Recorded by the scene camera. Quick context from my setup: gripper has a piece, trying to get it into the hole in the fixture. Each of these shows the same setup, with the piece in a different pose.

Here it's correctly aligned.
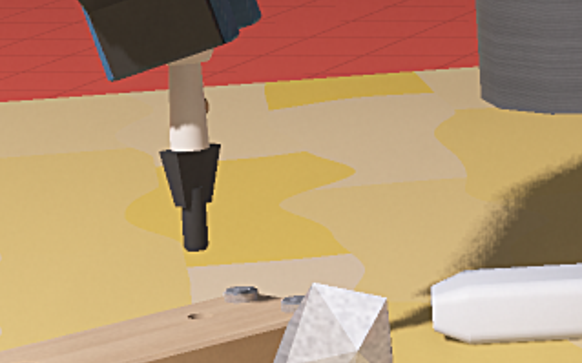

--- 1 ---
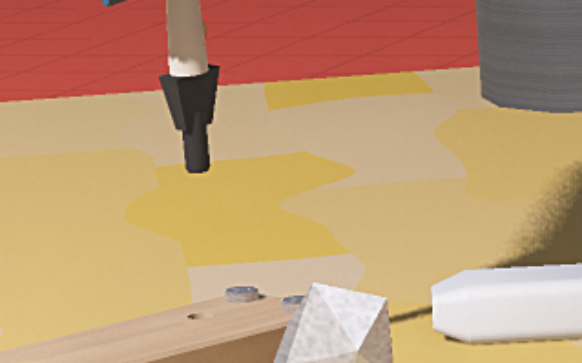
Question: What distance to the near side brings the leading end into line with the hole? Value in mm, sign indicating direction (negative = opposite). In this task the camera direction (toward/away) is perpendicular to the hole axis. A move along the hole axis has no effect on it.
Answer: 6
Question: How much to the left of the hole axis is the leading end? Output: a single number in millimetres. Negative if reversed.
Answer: -1
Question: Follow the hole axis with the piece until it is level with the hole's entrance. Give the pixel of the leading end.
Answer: x=207, y=307

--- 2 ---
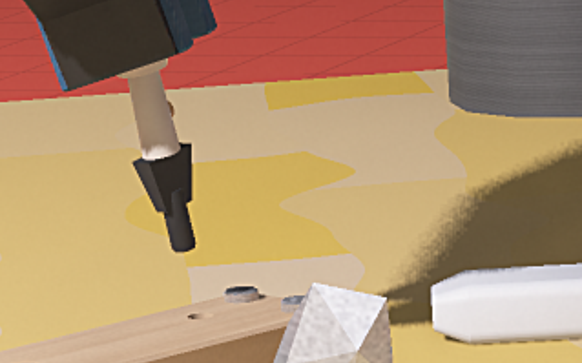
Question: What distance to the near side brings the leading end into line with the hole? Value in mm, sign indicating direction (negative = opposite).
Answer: 3
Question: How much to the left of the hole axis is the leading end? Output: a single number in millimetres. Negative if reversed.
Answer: 2
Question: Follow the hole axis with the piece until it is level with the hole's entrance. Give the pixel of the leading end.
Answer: x=188, y=313
